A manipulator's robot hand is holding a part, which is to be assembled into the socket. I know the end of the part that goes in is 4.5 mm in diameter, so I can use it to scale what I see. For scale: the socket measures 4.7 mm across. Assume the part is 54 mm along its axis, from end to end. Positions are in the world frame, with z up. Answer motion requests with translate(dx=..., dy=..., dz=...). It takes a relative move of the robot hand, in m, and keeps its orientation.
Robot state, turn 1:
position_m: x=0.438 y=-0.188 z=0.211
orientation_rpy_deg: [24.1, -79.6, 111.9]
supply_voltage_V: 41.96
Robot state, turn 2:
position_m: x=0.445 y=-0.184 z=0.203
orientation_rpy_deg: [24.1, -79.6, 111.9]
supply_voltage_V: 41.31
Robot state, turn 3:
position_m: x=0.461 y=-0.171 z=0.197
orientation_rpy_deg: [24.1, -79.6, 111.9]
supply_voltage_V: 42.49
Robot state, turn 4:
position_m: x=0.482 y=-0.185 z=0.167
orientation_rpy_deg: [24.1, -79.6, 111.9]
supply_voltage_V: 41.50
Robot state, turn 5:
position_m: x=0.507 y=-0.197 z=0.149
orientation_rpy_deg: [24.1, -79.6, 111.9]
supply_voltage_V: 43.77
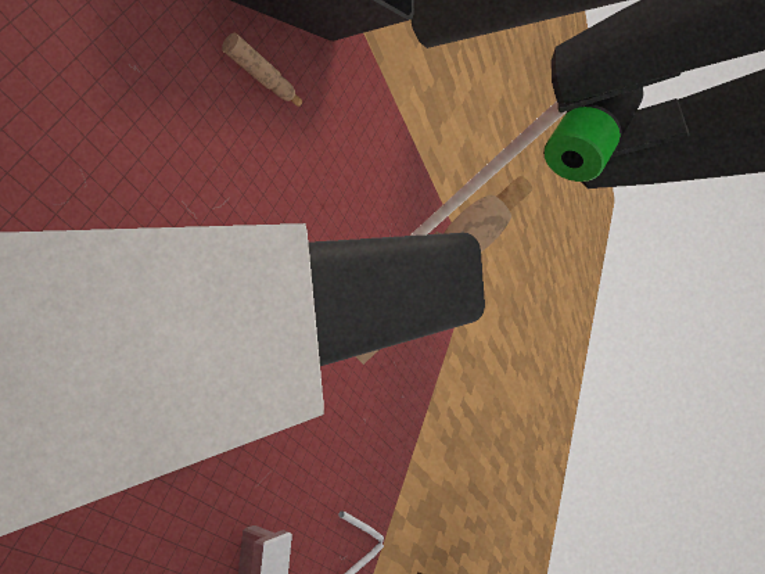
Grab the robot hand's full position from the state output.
x=0.507 y=-0.197 z=0.149
